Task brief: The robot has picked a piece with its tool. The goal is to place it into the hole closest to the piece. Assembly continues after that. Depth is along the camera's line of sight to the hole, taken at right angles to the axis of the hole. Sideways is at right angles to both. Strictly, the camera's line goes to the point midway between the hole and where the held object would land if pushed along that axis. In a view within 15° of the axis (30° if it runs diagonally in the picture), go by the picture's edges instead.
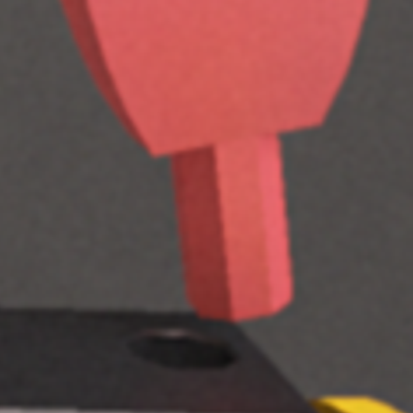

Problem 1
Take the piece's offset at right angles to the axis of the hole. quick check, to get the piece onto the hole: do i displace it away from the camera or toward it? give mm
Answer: toward the camera, 3.2 mm
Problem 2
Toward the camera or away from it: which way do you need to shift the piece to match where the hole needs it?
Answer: Toward
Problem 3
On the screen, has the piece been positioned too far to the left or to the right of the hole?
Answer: It has been positioned too far to the right.
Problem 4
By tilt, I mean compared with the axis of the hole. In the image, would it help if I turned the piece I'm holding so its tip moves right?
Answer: No
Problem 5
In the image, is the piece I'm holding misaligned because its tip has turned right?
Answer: Yes
